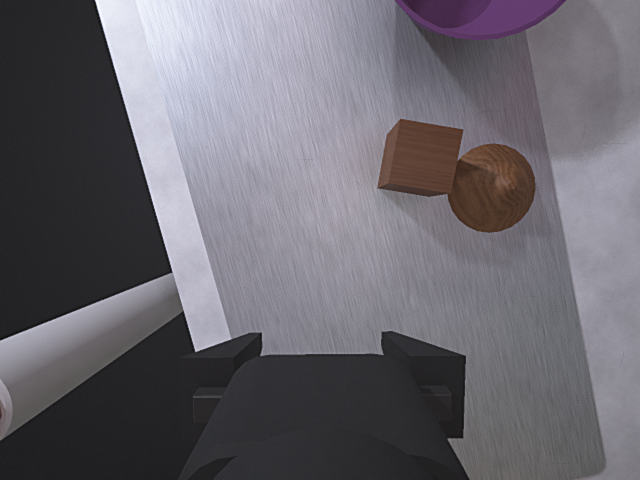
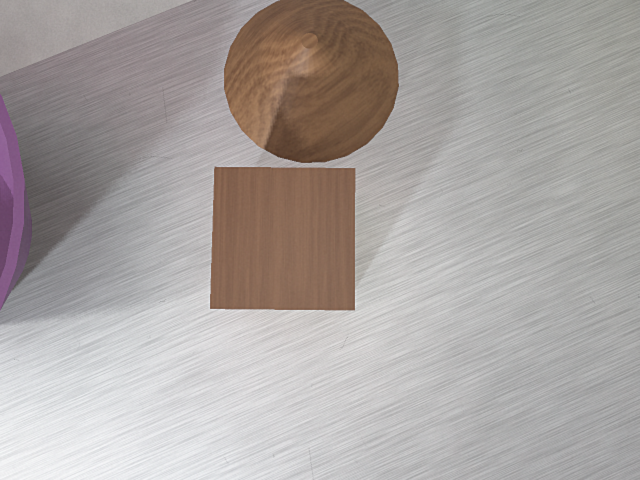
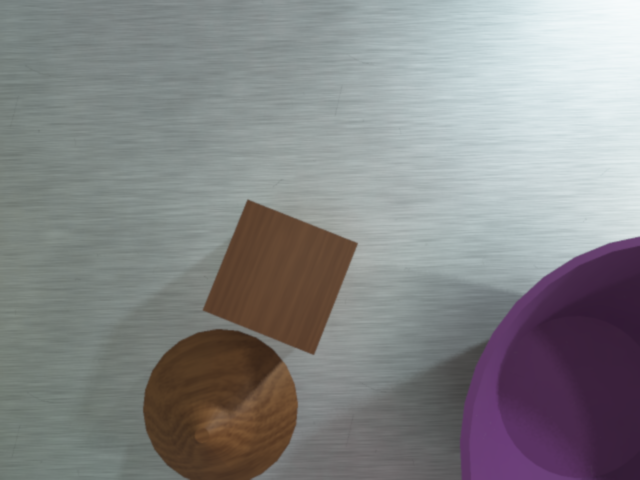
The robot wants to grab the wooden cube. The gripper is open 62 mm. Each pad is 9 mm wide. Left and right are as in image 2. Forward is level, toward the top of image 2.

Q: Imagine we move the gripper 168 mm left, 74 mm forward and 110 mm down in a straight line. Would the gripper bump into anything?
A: Yes.
